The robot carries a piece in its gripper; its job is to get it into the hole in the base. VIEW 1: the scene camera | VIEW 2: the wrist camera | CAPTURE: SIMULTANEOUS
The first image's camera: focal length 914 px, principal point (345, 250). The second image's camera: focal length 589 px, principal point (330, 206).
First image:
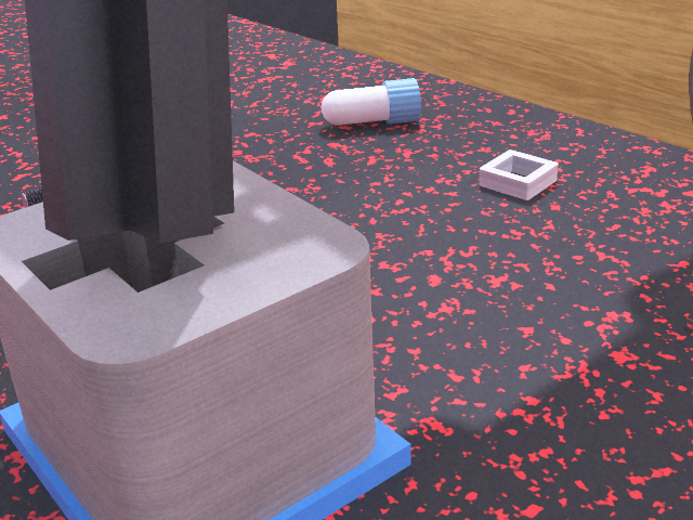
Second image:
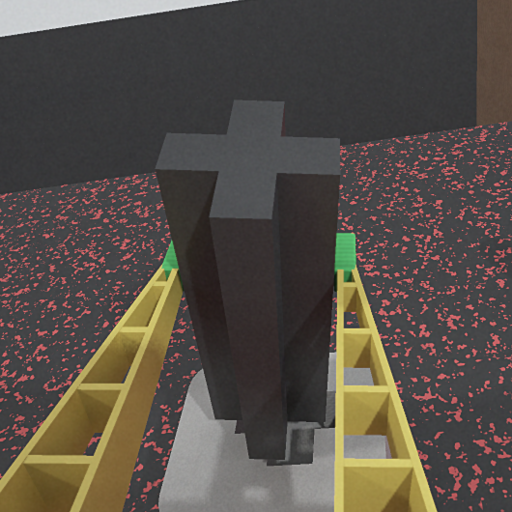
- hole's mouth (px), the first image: (125, 241)
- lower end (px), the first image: (143, 220)
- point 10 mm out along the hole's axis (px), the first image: (118, 202)
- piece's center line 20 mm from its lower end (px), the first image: (137, 129)
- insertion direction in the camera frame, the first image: [0.04, 0.86, 0.50]
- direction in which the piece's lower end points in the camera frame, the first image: [0.00, 0.96, 0.27]
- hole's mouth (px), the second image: (294, 411)
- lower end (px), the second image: (271, 404)
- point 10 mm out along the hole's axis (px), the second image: (289, 394)
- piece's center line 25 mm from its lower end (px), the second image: (268, 370)
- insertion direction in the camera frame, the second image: [0.13, 0.82, 0.56]
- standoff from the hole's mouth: 7 mm
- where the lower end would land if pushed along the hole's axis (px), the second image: (275, 417)
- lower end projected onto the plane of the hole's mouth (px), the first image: (148, 249)
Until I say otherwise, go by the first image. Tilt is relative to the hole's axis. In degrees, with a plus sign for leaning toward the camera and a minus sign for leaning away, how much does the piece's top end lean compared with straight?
-13°
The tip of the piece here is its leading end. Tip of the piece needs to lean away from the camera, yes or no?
Yes
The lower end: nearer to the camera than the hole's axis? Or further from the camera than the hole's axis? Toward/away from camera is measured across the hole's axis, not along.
nearer
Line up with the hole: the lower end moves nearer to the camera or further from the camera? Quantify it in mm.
6 mm further
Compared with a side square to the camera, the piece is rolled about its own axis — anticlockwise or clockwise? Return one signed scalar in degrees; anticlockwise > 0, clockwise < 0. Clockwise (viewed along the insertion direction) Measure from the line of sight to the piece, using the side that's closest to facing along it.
26
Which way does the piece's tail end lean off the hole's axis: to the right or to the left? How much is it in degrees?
6° right
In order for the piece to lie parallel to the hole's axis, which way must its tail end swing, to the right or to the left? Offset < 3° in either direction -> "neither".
left
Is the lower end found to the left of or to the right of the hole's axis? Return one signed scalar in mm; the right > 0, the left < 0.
5
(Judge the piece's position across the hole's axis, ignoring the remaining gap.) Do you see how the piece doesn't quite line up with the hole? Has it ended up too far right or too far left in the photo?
It's ended up too far right.
